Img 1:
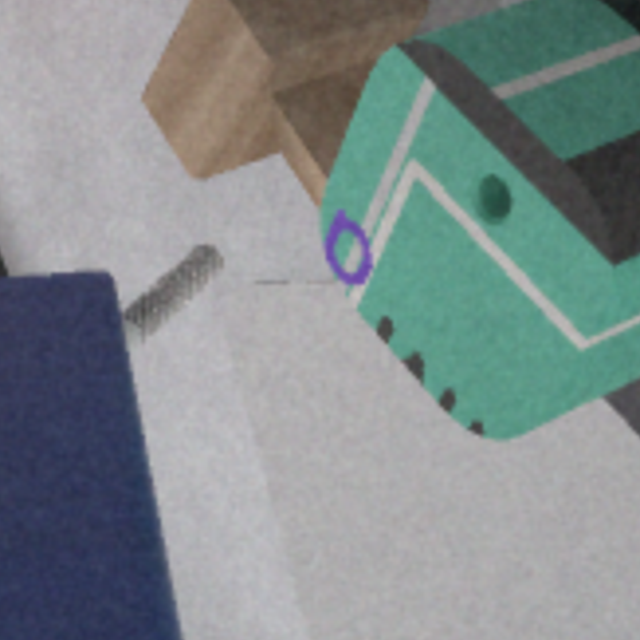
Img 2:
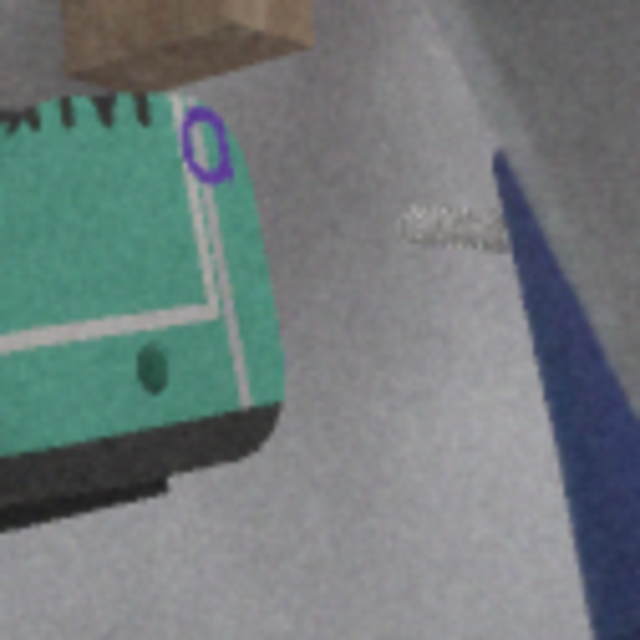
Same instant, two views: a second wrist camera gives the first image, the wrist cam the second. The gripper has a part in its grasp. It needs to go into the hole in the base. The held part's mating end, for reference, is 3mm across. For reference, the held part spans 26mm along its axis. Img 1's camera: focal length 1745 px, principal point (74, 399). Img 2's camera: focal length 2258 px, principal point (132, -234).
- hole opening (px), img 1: (490, 198)
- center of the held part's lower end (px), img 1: (209, 259)
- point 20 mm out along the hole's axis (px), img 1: (301, 274)
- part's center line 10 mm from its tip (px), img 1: (148, 313)
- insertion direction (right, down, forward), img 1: [0.83, -0.34, 0.45]
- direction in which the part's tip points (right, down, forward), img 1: [0.52, -0.47, 0.72]
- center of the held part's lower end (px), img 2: (413, 224)
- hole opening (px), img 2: (157, 370)
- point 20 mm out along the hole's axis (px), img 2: (359, 331)
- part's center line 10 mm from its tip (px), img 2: (489, 230)
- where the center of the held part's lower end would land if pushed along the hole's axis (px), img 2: (213, 269)
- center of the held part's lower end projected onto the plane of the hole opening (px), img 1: (396, 187)

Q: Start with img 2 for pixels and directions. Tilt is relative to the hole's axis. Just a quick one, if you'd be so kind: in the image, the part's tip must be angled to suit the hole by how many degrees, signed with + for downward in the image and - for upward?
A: +10°

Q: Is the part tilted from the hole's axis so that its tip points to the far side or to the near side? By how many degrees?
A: 23° to the far side

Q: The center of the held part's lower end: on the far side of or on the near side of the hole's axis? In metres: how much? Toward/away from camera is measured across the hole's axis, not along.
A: 0.009 m to the far side

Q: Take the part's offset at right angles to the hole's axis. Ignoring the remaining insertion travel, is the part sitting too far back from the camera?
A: Yes.

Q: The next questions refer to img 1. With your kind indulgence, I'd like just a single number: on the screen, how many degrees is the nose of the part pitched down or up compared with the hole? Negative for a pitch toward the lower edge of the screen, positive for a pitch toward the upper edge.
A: +13°

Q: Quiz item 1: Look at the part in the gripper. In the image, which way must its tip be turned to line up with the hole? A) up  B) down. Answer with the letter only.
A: B

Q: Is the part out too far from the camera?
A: Yes

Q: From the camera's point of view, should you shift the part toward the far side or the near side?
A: The near side
